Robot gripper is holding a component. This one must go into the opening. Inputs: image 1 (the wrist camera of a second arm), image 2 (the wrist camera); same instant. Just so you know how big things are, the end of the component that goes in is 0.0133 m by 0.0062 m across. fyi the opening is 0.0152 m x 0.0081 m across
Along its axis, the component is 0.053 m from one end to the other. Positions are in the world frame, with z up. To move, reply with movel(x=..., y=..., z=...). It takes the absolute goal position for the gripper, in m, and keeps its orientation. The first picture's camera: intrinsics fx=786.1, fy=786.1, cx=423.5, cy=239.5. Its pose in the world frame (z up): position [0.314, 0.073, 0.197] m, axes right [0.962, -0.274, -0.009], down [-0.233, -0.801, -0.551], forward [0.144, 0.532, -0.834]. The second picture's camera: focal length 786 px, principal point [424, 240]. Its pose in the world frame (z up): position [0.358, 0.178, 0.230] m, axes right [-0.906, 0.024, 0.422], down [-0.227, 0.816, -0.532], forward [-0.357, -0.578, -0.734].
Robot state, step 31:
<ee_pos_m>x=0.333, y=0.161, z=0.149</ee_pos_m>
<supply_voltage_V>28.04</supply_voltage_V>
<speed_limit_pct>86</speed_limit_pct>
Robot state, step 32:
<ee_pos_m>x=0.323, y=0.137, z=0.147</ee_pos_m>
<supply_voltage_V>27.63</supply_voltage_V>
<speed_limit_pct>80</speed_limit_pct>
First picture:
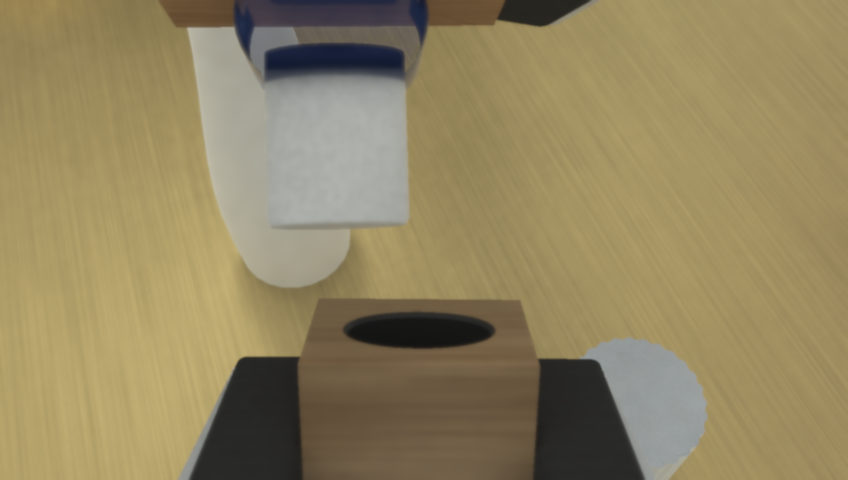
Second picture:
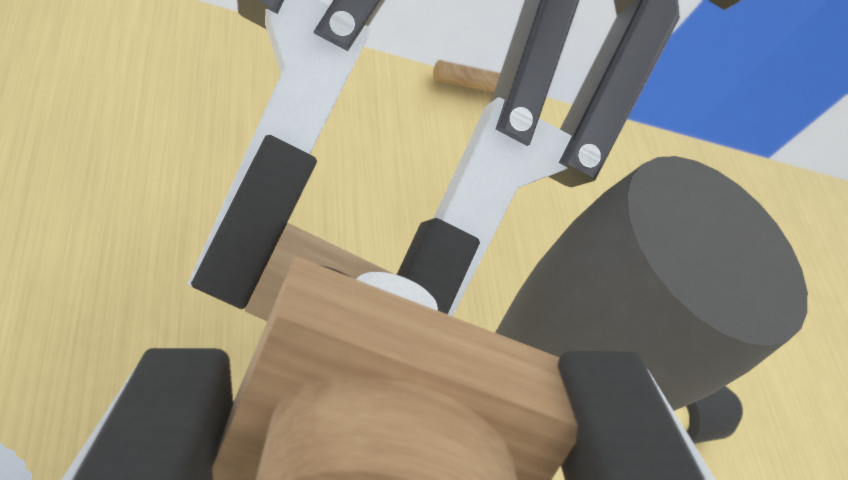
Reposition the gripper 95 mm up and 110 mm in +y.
movel(x=0.323, y=0.247, z=0.242)
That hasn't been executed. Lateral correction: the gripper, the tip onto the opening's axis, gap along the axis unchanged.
movel(x=0.331, y=0.139, z=0.144)
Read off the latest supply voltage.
27.63 V
